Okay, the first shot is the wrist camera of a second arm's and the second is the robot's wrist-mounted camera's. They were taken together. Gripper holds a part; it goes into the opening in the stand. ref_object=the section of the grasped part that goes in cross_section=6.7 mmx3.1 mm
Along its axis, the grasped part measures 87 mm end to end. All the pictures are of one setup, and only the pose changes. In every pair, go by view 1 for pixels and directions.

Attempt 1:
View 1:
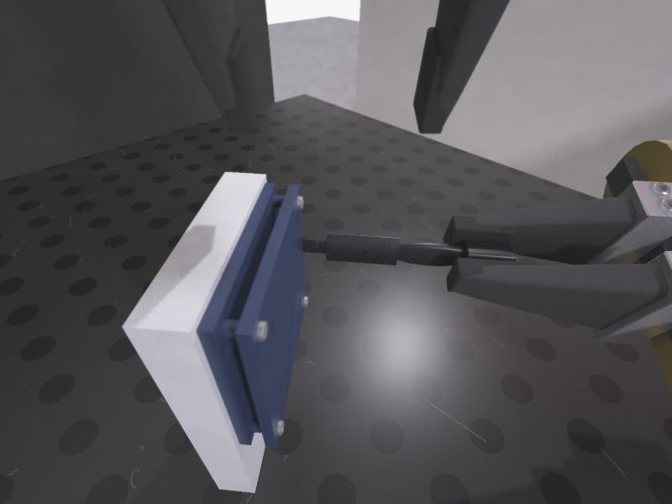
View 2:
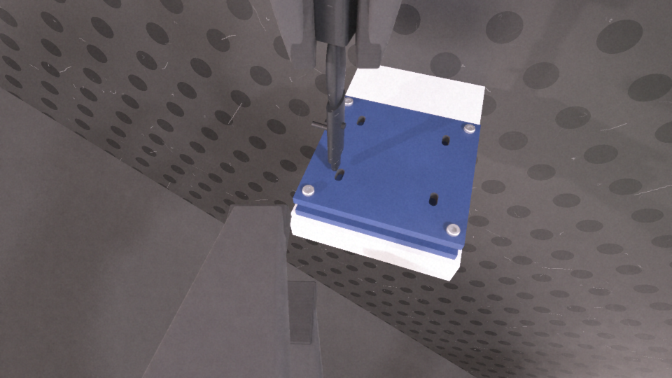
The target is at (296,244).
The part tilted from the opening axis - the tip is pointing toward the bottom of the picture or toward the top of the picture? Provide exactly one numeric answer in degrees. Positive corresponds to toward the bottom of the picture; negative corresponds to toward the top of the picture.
0.0

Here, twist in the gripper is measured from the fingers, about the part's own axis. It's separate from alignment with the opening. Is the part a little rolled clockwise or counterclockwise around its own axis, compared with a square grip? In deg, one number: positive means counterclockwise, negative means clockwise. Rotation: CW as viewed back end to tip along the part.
-21.8

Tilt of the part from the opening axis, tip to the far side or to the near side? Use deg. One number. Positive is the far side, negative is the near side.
0.0

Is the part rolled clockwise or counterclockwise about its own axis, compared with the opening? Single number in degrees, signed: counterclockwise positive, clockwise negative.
-3.7

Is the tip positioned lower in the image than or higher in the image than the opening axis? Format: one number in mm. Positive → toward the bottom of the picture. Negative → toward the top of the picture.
0.2

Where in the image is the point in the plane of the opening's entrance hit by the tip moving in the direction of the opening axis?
(297,244)

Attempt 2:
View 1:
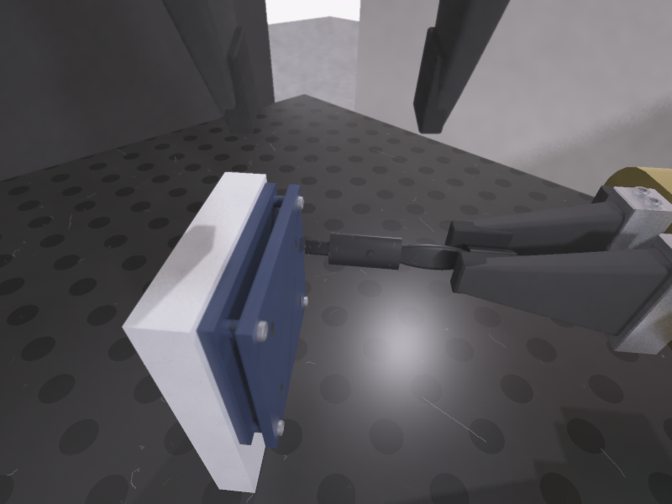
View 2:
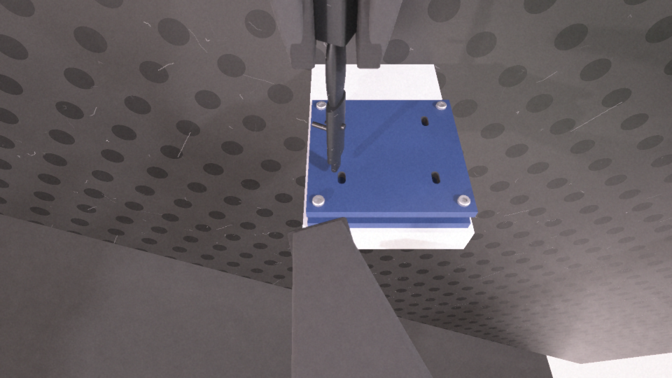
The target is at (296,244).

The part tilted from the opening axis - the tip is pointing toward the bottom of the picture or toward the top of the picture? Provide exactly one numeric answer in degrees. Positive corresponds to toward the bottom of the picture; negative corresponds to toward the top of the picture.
-0.6

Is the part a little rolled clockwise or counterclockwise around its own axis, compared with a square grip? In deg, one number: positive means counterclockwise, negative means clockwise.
-24.4

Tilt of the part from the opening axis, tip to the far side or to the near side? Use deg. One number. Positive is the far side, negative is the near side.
-0.4

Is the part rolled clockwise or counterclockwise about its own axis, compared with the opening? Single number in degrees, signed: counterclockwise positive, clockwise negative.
-24.4

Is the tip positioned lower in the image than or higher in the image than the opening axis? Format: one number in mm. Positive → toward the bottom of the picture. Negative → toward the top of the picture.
0.7

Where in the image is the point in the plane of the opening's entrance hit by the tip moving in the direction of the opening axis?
(297,245)

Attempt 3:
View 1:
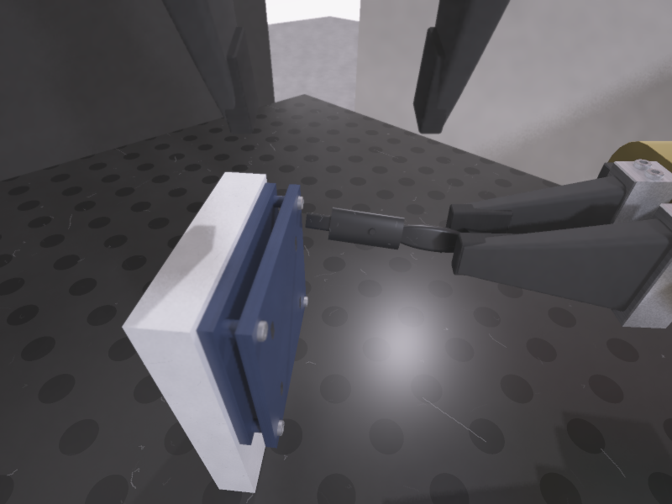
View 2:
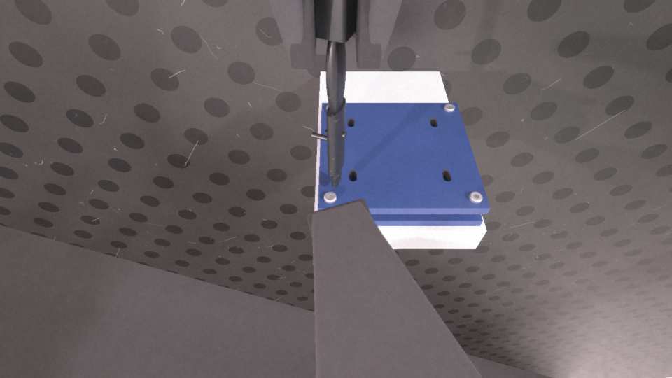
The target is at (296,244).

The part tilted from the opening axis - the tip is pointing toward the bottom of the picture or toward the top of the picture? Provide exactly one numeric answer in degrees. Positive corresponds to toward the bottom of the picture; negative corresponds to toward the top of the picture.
-4.4

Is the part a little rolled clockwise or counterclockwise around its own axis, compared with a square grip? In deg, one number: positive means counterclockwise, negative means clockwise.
-22.2

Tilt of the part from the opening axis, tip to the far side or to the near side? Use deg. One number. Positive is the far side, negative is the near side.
-3.7

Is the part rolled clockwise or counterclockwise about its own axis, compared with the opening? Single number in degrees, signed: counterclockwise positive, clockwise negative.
-22.2

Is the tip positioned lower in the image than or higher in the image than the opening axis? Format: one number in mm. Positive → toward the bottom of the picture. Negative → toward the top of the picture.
-10.4

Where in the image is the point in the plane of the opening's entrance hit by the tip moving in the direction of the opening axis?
(298,219)

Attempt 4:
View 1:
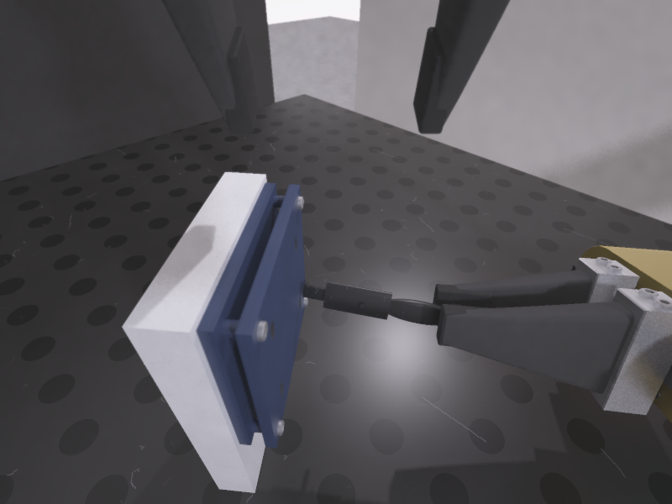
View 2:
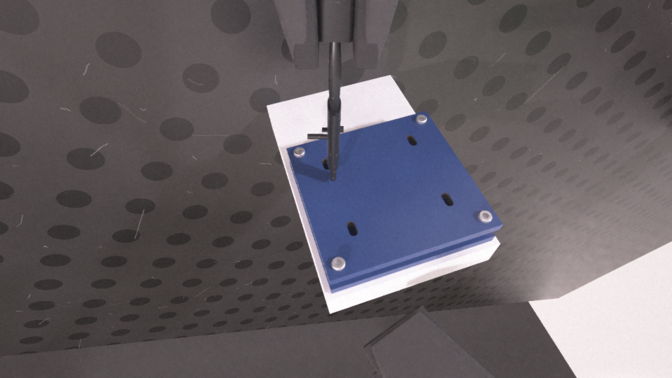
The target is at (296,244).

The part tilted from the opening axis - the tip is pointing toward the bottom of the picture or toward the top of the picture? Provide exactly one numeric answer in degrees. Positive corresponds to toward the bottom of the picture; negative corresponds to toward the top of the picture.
-6.1

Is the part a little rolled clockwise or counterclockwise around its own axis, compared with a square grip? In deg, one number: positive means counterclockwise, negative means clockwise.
-0.1

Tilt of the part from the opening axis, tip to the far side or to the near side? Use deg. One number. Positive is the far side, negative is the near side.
0.9

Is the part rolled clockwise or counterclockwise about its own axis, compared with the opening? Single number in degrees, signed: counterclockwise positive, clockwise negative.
-17.9

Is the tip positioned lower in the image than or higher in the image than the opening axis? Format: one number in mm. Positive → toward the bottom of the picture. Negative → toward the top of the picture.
20.3

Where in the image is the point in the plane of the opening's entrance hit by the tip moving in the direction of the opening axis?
(299,290)

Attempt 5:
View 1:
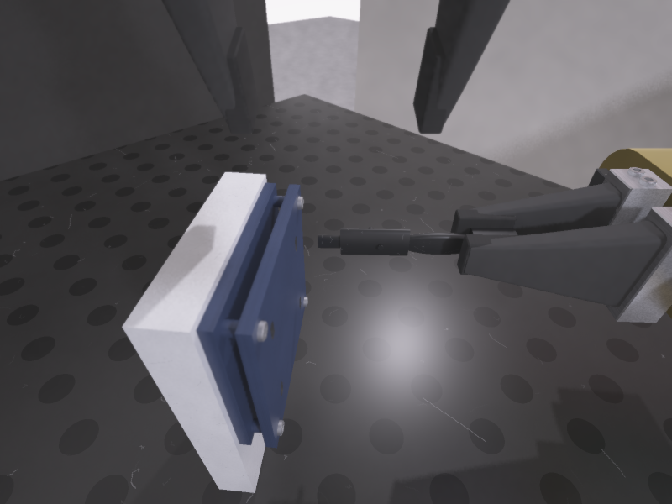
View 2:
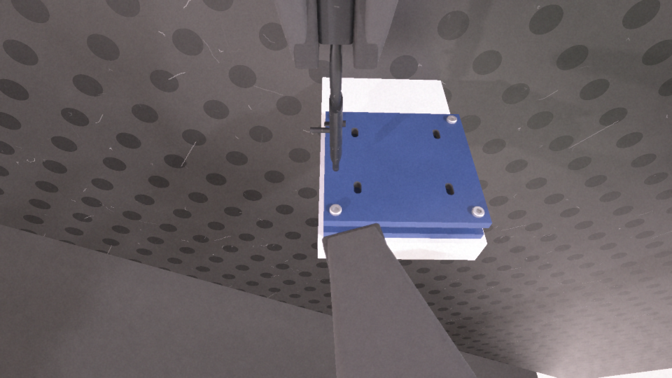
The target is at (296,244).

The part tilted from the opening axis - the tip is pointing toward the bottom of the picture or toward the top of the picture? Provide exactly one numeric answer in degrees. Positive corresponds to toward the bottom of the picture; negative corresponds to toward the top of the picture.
3.0

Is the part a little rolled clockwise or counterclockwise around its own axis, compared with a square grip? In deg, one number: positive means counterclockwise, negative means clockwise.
-1.6

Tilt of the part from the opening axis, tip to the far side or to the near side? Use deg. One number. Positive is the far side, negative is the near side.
0.0

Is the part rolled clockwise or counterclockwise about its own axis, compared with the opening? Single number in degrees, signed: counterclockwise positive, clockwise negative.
-1.9

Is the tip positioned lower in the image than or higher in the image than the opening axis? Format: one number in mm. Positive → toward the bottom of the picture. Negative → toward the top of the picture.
-1.8

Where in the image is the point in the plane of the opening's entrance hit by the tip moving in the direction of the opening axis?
(300,240)
